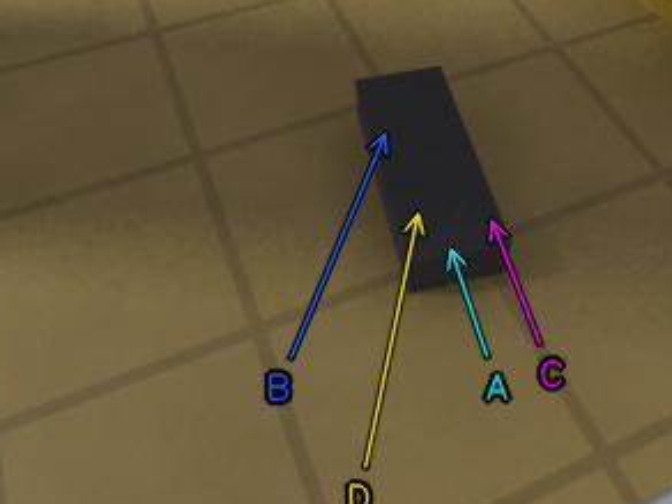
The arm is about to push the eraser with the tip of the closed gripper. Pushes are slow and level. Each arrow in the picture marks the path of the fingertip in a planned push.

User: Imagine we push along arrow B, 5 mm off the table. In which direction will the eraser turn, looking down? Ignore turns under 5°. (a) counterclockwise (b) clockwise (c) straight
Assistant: b
